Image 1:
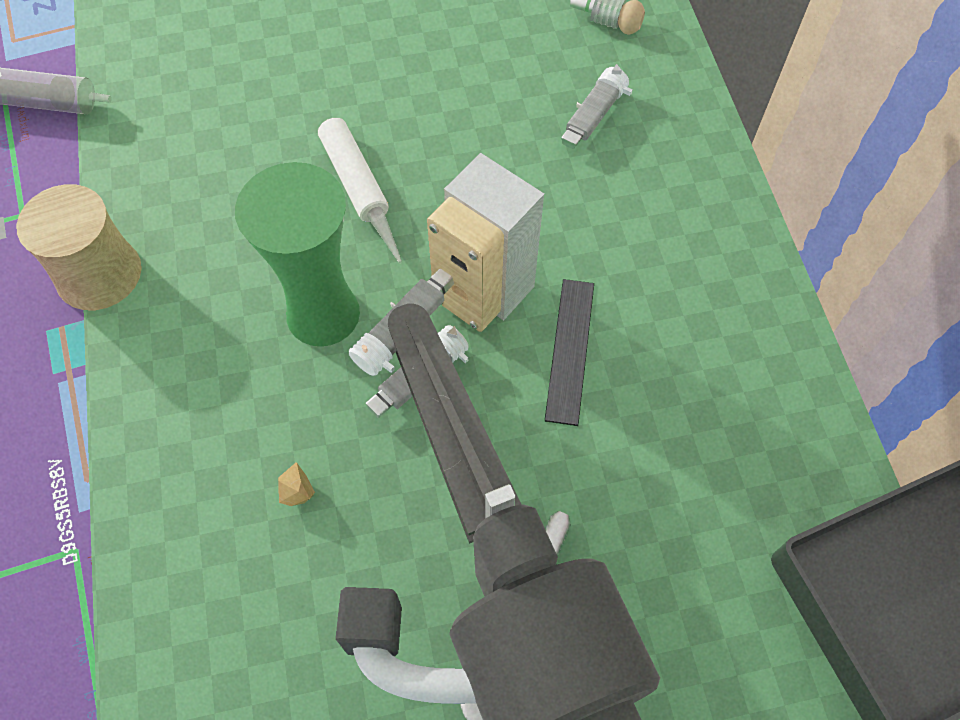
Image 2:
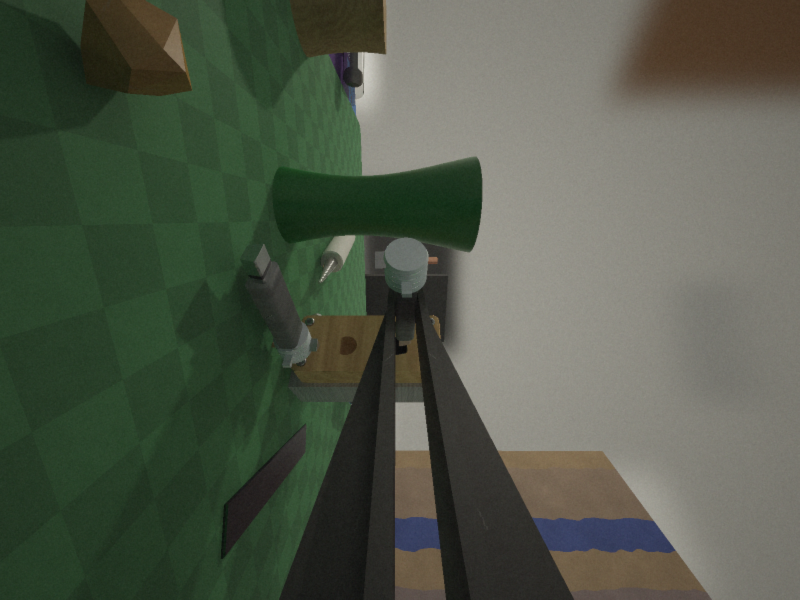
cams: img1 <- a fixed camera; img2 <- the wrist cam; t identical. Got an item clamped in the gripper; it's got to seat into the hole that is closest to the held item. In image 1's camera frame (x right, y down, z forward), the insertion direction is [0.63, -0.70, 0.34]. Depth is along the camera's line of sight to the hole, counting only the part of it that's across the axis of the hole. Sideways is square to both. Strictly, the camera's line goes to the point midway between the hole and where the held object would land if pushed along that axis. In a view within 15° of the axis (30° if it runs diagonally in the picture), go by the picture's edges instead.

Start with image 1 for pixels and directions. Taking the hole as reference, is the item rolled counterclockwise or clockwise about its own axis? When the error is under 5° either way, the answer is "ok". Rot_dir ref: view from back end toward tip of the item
ok
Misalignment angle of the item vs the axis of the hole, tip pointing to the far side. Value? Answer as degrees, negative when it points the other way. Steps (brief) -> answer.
If it were straight, the item would be seen about 67° from end-on
It's seen about 67° from end-on
Its back end leans 67 - 67 = 0°
So: 0
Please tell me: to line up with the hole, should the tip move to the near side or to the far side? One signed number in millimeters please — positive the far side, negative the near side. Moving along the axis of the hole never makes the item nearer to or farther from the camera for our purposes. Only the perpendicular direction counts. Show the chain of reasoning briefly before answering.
Image 1: tip at (446, 275), hole at (458, 262)
Image 2: tip at (404, 337), hole at (400, 345)
Let g be the gap along the axis, d the offset away from image 1's camera, and s the offset to the right in image 1
s ≈ -0.1 mm
In image 1 it looks 9.1 mm out along the axis: 0.92 g + 0.4 d = 9.1
In image 2 it looks 2.1 mm across the axis (right is positive): -0.92 d - 0.39 s = 2.1
Solving: g = 10.9 mm, d = -2.2 mm
So: 2.2
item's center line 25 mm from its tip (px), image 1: (415, 308)
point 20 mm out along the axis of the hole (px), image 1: (434, 288)
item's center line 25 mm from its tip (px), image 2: (404, 312)
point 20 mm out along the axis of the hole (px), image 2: (400, 328)
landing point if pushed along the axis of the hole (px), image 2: (404, 346)
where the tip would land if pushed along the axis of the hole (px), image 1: (459, 261)
